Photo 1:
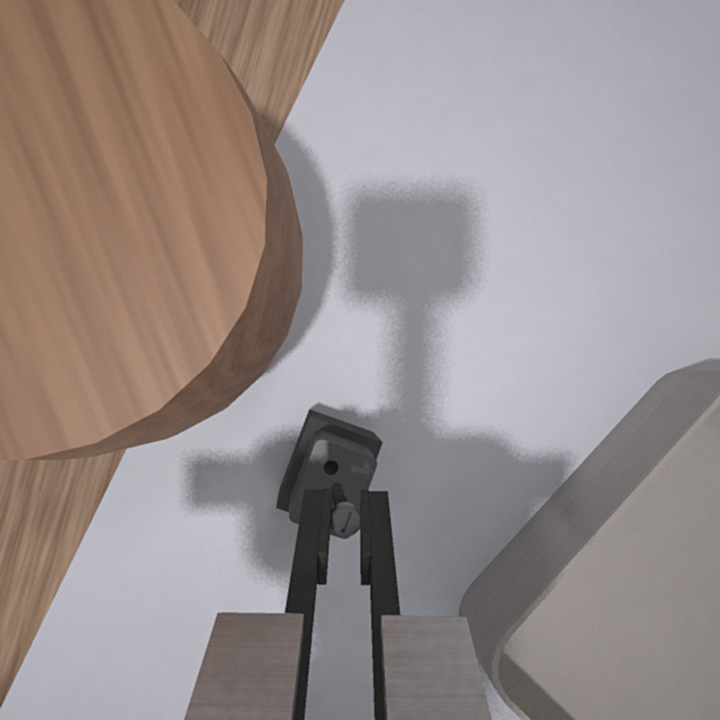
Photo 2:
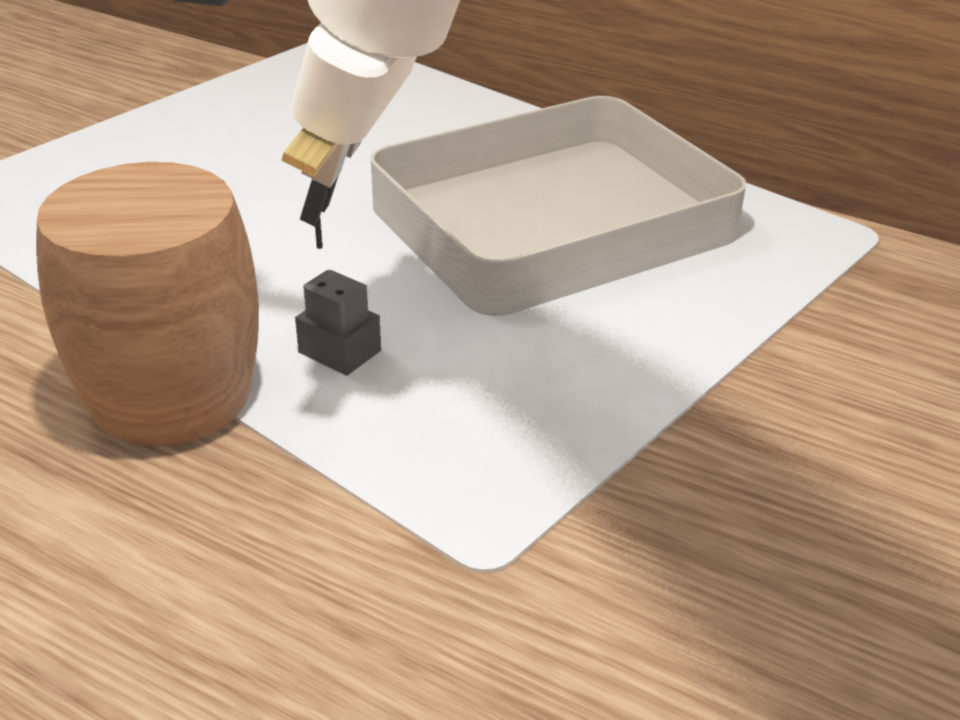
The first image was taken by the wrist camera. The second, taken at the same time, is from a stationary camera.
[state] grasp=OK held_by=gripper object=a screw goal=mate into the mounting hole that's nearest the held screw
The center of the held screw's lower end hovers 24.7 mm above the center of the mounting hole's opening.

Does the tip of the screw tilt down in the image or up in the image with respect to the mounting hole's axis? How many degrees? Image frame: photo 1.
Down, 0.3 deg

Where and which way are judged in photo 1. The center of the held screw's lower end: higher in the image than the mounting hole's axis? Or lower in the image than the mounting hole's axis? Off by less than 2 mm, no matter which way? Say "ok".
ok
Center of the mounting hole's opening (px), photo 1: [331, 467]
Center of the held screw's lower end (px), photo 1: [336, 488]
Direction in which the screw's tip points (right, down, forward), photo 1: [-0.13, -0.01, 0.99]
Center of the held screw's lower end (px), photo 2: [319, 247]
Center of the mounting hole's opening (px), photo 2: [321, 284]
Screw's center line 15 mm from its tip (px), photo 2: [317, 224]
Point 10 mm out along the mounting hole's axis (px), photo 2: [320, 269]
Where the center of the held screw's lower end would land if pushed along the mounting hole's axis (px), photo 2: [322, 284]
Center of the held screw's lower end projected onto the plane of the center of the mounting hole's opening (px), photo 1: [331, 469]

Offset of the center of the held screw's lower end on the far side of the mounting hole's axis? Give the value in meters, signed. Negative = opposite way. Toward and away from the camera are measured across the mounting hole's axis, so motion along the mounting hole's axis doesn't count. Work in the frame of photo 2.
-0.0001
